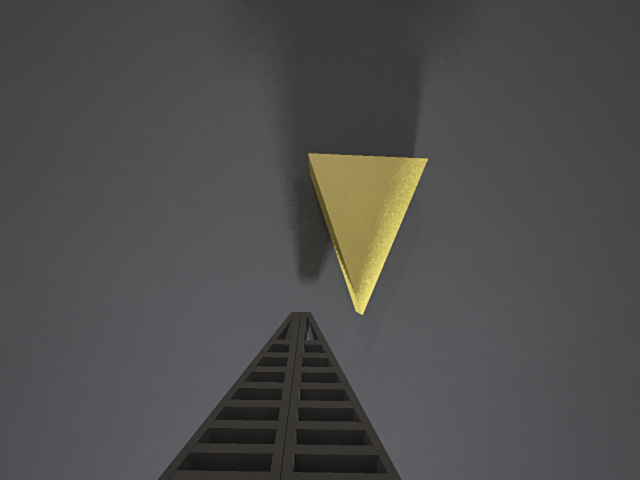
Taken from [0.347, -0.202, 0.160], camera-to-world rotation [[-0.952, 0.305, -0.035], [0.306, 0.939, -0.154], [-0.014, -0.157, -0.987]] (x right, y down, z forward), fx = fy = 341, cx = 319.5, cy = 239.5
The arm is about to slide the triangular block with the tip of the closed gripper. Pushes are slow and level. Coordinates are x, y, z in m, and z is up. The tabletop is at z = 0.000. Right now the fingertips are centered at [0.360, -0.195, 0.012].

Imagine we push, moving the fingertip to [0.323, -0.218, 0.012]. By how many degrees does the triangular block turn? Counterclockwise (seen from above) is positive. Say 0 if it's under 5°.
29
